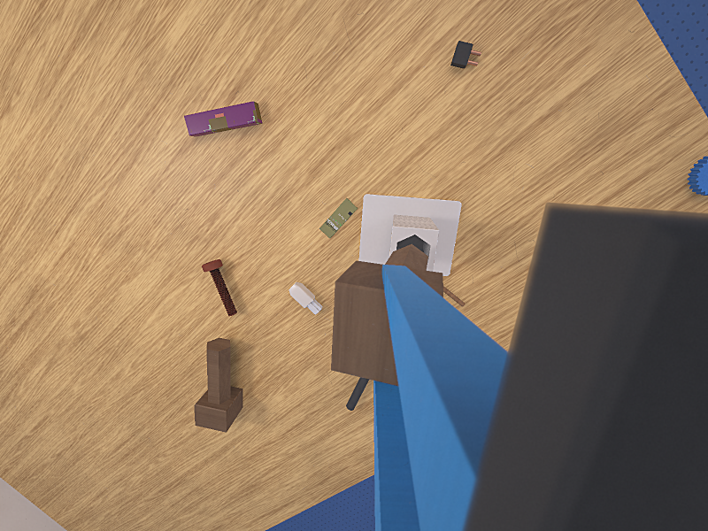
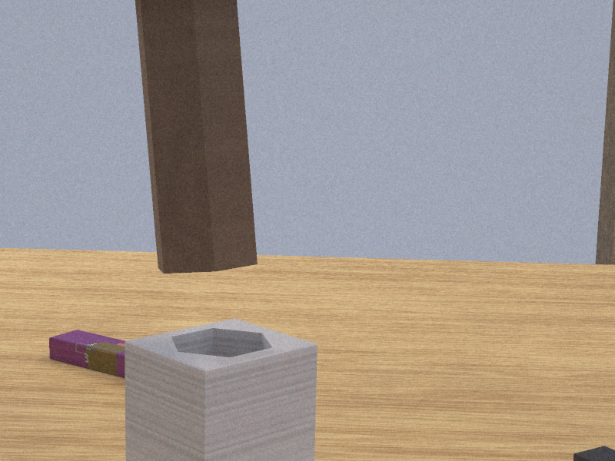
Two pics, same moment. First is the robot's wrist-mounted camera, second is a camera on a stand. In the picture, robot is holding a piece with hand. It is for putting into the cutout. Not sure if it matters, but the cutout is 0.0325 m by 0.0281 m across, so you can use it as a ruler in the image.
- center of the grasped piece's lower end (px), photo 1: (409, 263)
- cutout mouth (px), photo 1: (412, 253)
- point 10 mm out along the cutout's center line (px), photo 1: (413, 256)
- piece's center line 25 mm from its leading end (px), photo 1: (405, 273)
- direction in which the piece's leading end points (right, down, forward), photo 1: [0.27, -0.28, 0.92]
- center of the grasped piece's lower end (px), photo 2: (207, 266)
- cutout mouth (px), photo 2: (221, 342)
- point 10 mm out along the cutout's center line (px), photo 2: (221, 309)
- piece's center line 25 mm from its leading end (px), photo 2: (200, 182)
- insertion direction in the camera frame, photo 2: [-0.02, 0.98, 0.19]
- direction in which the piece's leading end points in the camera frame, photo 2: [0.07, 0.99, 0.09]
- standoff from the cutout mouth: 0.0231 m
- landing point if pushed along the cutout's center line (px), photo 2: (206, 341)
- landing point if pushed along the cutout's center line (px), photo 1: (408, 255)
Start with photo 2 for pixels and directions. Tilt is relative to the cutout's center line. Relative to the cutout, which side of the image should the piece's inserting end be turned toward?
Left
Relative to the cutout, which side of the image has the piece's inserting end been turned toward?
Right
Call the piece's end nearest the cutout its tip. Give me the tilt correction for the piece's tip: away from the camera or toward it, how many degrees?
Away from the camera, 6°
